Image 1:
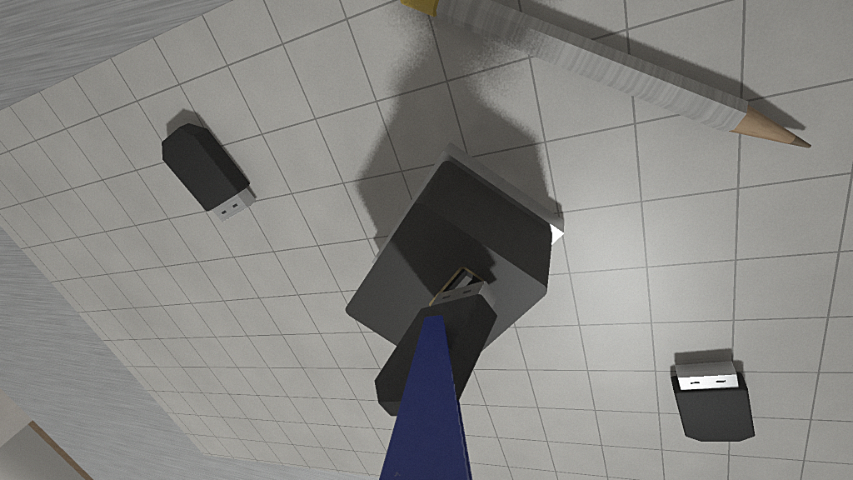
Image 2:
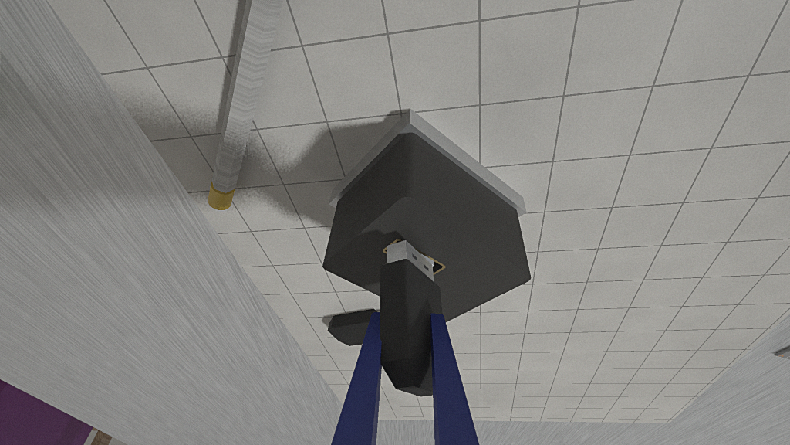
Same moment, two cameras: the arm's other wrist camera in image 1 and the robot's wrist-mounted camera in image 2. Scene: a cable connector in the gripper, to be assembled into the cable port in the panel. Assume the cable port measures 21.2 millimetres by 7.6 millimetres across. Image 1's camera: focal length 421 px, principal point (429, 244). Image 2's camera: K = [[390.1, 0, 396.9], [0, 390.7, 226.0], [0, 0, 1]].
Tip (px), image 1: (466, 294)
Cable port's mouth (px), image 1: (455, 293)
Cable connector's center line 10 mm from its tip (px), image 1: (454, 316)
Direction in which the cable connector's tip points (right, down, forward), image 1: [0.44, -0.59, 0.68]
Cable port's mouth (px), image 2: (414, 258)
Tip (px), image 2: (410, 255)
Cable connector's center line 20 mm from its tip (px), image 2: (413, 311)
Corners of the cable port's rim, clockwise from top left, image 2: (384, 250), (398, 240), (443, 266), (429, 275)
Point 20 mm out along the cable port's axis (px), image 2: (412, 308)
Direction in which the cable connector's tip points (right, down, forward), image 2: [-0.03, -0.84, 0.54]
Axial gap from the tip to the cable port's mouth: 2.2 mm
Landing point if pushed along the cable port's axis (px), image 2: (410, 250)
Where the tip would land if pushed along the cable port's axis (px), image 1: (468, 290)
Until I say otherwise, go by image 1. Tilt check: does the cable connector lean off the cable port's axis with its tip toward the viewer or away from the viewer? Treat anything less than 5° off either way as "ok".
Toward
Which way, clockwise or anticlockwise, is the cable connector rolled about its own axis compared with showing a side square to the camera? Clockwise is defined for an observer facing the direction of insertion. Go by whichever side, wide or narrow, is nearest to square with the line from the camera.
Clockwise
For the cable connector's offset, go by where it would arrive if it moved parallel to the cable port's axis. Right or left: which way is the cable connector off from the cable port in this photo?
It's off to the right.
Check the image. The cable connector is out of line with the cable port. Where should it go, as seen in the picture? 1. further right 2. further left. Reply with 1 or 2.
2
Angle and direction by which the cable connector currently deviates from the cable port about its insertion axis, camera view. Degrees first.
22° clockwise
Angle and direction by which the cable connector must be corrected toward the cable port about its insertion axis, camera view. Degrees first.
22° counterclockwise
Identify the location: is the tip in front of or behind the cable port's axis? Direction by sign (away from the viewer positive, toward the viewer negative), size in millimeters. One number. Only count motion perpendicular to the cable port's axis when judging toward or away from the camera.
-3.1
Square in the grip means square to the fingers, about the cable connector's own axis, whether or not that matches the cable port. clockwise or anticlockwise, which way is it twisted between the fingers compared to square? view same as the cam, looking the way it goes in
anticlockwise
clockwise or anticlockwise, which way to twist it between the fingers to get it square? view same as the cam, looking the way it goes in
clockwise
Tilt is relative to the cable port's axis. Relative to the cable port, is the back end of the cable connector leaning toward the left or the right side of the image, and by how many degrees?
Toward the left side, 8 degrees
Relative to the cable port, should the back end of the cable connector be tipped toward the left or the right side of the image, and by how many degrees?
Toward the right side, 8 degrees
